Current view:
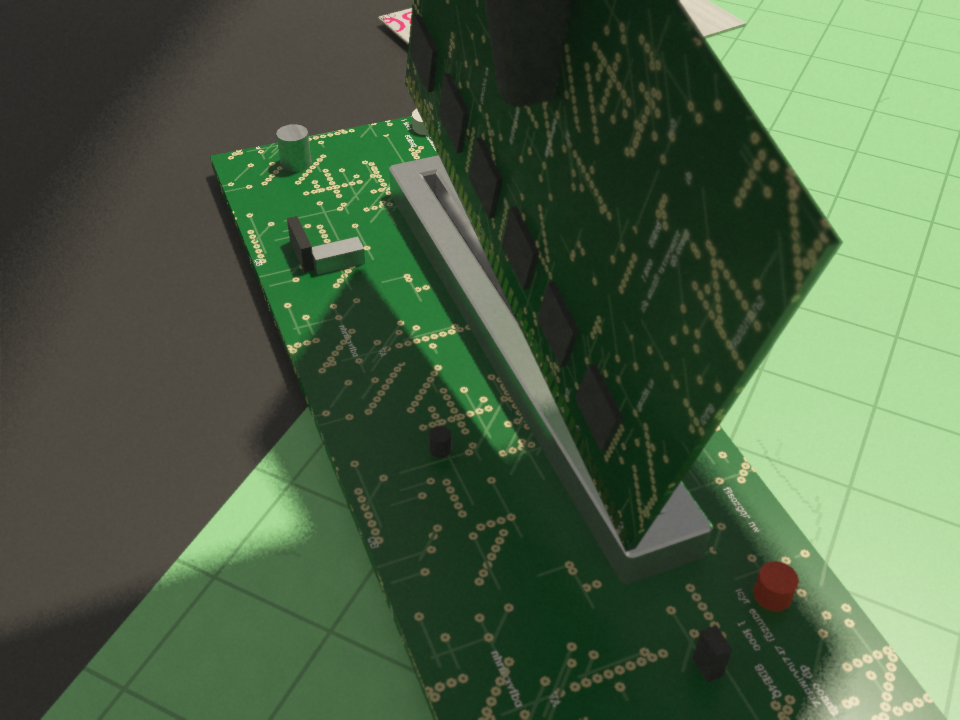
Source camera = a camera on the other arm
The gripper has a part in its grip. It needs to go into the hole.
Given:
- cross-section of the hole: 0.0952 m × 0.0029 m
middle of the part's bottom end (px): (505, 287)
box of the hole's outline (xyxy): [424, 174, 658, 509]
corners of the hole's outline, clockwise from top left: (424, 177), (437, 174), (658, 504), (640, 509)
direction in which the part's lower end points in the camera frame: [-0.13, 0.52, 0.84]
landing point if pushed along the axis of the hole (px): (502, 355)

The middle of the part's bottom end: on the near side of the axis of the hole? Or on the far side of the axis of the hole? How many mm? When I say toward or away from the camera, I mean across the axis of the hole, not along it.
near side, 10.9 mm

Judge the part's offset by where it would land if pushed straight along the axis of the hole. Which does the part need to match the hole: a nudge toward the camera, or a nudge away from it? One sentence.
It needs a nudge away from the camera.

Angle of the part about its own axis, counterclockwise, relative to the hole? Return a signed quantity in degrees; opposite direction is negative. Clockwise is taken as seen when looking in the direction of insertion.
0

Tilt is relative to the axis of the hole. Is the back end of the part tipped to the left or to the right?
right

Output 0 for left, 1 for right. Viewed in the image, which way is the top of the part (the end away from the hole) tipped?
1

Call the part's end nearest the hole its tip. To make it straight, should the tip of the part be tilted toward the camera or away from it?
The tip should be tilted 14° toward the camera.
